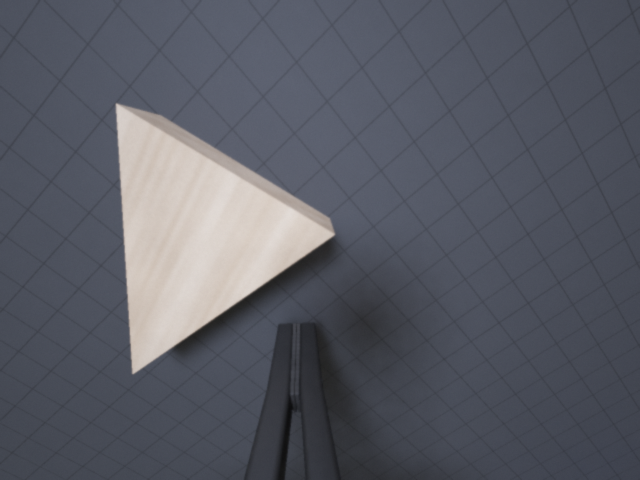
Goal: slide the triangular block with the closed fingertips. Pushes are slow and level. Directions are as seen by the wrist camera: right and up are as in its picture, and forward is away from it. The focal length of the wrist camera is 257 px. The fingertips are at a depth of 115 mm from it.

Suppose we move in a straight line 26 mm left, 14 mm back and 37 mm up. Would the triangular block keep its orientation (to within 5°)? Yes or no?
Yes

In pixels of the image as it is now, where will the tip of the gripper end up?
(229, 251)

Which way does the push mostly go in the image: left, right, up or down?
up

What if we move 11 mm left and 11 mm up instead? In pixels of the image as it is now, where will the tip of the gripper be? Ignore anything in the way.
(272, 310)

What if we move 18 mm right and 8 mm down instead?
(339, 352)

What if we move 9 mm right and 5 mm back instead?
(318, 339)
